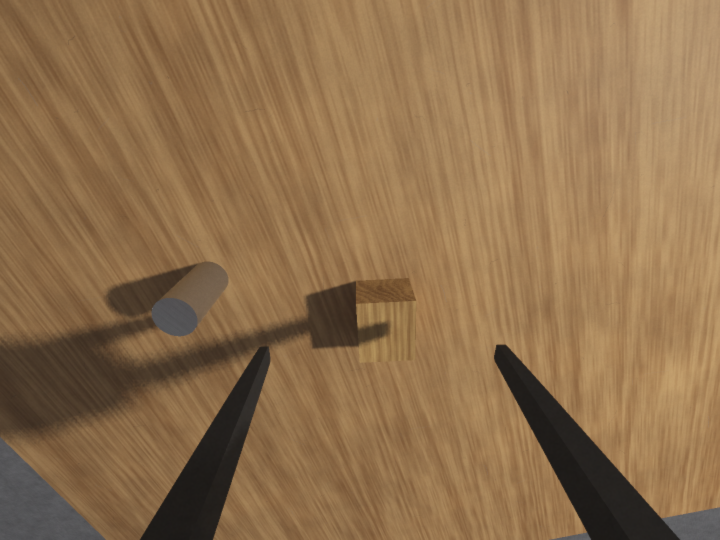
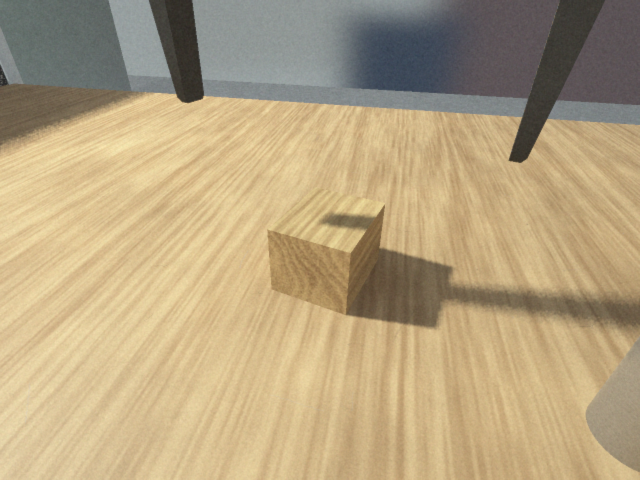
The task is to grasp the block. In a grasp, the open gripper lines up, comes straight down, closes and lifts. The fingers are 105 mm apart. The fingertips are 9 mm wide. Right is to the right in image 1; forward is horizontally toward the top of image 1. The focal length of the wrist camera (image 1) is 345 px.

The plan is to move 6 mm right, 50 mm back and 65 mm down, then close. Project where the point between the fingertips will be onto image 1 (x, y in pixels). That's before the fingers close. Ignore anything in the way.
(383, 353)

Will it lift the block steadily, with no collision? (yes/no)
no

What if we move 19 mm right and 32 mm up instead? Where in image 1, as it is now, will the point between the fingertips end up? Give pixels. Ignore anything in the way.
(439, 403)

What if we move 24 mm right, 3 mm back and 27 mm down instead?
(422, 325)

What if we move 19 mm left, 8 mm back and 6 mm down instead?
(343, 357)

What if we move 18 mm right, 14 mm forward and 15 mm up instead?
(430, 347)
